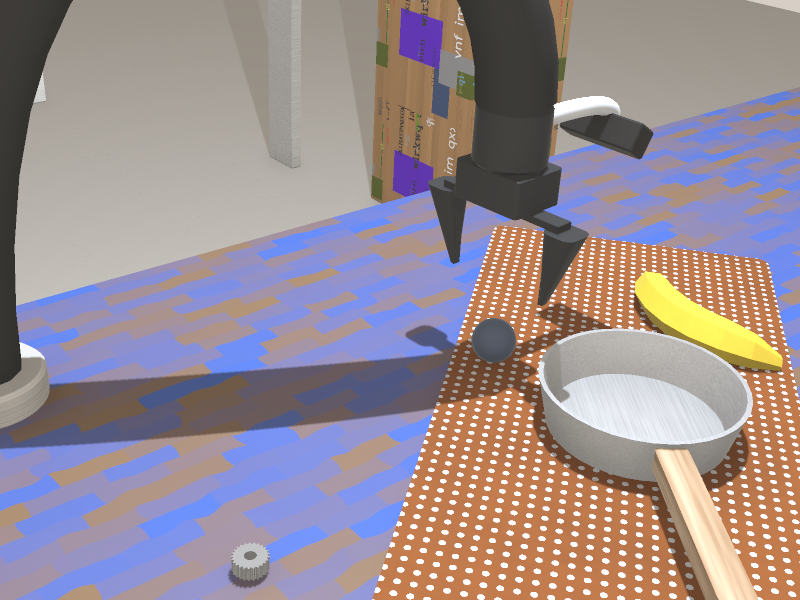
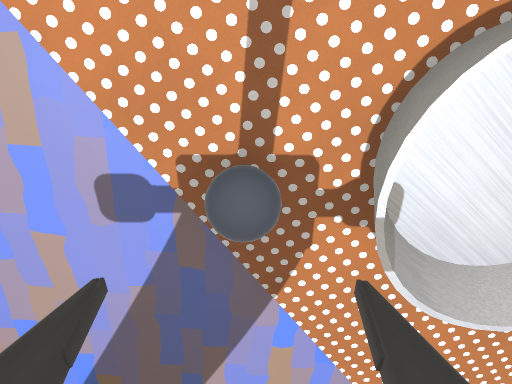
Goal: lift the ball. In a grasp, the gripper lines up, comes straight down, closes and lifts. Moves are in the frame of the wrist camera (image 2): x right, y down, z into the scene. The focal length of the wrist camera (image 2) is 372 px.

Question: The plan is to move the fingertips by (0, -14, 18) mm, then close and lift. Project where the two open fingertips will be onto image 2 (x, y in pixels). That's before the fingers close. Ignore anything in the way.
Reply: (126, 236) and (343, 238)

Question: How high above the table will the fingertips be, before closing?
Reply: 44 mm

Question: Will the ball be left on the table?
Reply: Yes.

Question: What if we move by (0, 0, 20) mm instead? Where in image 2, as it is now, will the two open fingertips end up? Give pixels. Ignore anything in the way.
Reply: (126, 271) and (341, 273)

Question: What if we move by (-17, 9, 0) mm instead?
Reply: (55, 308) and (303, 311)

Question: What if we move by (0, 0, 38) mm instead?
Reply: (140, 262) and (332, 264)

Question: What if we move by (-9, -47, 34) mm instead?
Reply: (117, 155) and (313, 156)

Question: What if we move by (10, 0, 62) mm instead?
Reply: (175, 253) and (342, 254)

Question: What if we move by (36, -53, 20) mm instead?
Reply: (217, 136) and (433, 137)

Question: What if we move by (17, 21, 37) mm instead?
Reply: (178, 311) and (370, 312)
